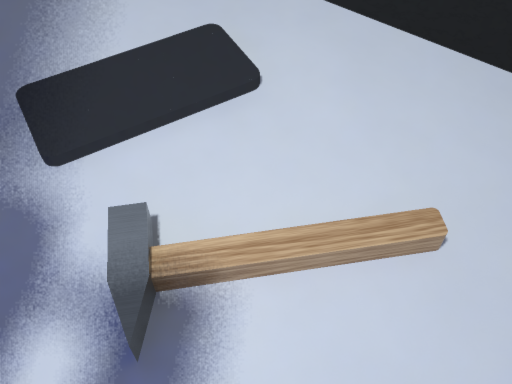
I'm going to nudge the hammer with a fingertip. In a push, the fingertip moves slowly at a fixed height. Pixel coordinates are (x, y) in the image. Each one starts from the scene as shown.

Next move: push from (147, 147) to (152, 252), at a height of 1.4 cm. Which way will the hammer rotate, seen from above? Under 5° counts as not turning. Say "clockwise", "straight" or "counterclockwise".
straight

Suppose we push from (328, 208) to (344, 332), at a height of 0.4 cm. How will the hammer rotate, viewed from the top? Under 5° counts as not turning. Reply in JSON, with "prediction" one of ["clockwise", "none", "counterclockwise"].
{"prediction": "clockwise"}

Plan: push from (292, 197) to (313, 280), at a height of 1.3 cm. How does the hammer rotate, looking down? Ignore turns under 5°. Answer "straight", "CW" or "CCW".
CW
